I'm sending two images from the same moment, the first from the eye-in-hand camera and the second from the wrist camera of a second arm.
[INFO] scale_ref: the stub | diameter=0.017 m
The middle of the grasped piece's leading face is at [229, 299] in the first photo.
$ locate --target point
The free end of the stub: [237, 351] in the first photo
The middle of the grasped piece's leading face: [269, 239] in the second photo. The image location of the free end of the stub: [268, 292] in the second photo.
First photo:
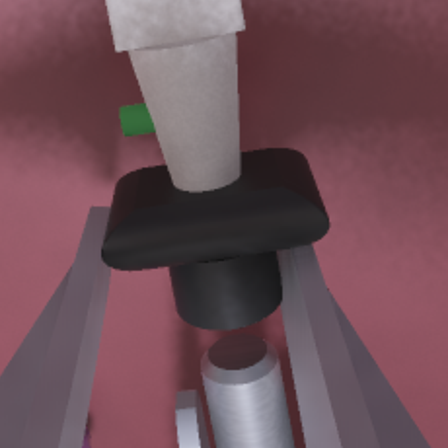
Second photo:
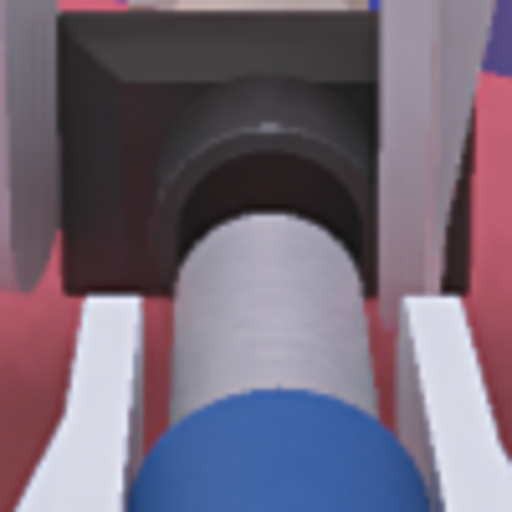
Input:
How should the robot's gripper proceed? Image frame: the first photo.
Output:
It's lined up and straight, so push it straight on.

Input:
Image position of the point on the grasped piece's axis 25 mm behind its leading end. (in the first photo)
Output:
[209, 190]

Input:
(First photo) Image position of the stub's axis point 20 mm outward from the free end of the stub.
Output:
[221, 265]

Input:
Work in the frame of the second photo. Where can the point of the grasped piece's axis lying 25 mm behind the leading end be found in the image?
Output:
[265, 143]

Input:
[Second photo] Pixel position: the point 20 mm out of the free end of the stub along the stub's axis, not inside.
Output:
[264, 204]

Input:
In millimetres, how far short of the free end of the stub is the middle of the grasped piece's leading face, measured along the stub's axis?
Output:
12.0 mm

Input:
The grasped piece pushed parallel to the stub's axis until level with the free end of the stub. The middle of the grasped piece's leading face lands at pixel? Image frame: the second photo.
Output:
[272, 294]

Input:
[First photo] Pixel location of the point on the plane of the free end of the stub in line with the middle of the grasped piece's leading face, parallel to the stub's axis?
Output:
[239, 350]
